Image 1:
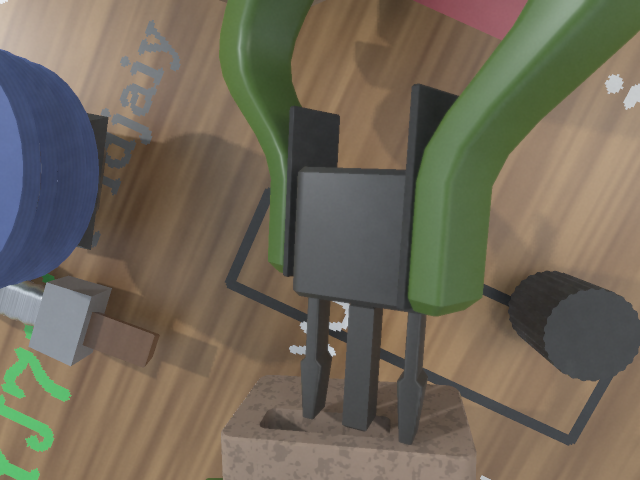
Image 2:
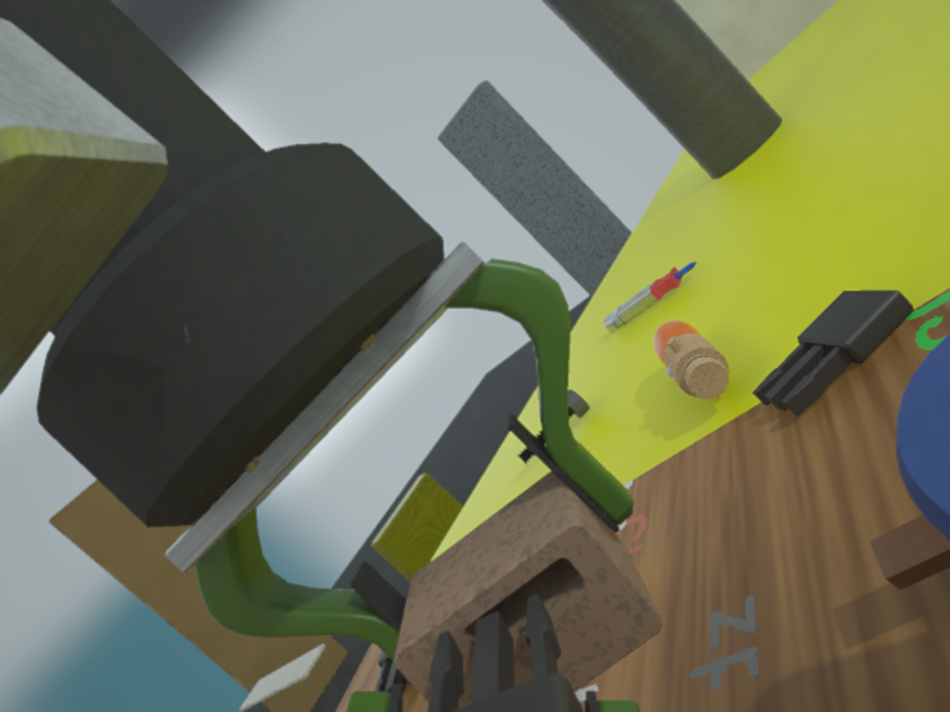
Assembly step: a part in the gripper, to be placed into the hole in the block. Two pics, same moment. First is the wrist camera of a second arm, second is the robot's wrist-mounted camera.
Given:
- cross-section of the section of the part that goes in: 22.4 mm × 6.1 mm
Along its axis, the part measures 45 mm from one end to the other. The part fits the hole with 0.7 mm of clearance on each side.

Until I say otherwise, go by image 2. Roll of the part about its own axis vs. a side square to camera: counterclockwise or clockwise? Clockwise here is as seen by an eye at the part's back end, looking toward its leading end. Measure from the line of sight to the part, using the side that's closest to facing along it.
counterclockwise
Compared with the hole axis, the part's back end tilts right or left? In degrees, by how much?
left, 2.1 deg
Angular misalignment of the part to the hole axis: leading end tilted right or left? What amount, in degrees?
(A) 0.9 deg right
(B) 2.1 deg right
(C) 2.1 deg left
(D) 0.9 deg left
B
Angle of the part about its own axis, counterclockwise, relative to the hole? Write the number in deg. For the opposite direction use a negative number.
-12.8
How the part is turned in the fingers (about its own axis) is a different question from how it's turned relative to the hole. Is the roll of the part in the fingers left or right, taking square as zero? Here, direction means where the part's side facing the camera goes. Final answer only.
left
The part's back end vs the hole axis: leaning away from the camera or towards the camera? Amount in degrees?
away, 3.3 deg
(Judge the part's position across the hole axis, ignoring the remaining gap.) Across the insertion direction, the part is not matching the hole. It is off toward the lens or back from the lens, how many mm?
Back from the lens, 3 mm.
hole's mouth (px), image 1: [325, 422]
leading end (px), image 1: [359, 422]
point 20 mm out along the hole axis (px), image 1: [323, 317]
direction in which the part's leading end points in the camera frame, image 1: [-0.05, 0.99, 0.11]
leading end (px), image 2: [494, 627]
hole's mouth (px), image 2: [524, 607]
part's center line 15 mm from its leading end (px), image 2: [493, 685]
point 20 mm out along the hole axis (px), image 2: [533, 677]
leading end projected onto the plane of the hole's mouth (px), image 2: [494, 625]
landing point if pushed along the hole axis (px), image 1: [359, 426]
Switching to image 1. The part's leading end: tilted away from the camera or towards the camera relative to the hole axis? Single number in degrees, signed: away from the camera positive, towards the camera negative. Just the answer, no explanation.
-1.0
